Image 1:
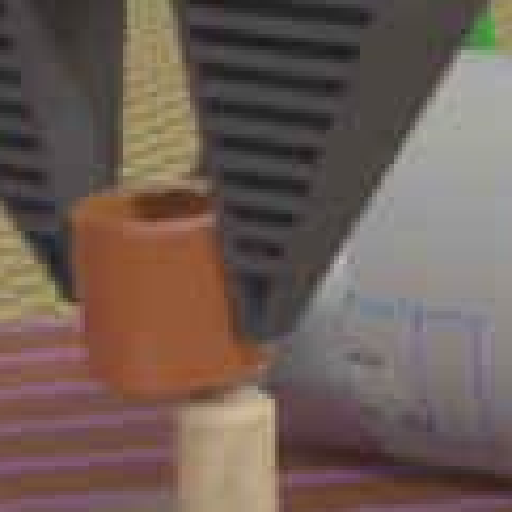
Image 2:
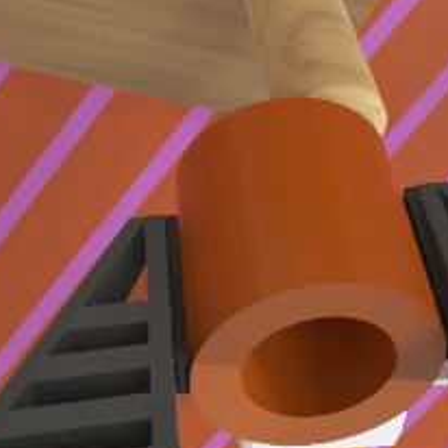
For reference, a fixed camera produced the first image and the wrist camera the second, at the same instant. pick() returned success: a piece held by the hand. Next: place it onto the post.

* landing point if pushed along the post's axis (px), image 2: (276, 152)
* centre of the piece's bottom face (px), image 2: (281, 174)
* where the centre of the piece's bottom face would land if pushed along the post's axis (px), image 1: (178, 385)
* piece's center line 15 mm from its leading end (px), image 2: (307, 307)
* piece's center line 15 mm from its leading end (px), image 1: (168, 249)
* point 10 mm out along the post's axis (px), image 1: (222, 319)
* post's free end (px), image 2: (337, 138)
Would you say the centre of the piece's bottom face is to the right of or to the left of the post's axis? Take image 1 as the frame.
left
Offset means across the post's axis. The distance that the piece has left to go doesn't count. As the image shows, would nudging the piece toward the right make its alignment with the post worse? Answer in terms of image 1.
No
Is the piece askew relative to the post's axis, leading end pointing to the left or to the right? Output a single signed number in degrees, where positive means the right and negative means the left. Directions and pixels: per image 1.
+3
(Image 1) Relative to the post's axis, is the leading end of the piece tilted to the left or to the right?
right
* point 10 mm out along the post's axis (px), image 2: (362, 213)
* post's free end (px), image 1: (224, 395)
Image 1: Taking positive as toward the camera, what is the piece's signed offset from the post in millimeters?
-4.2 mm
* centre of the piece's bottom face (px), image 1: (178, 362)
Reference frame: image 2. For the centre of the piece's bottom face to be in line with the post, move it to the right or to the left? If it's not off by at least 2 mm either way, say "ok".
right
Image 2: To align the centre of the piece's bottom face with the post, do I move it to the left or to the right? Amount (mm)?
right, 7.1 mm
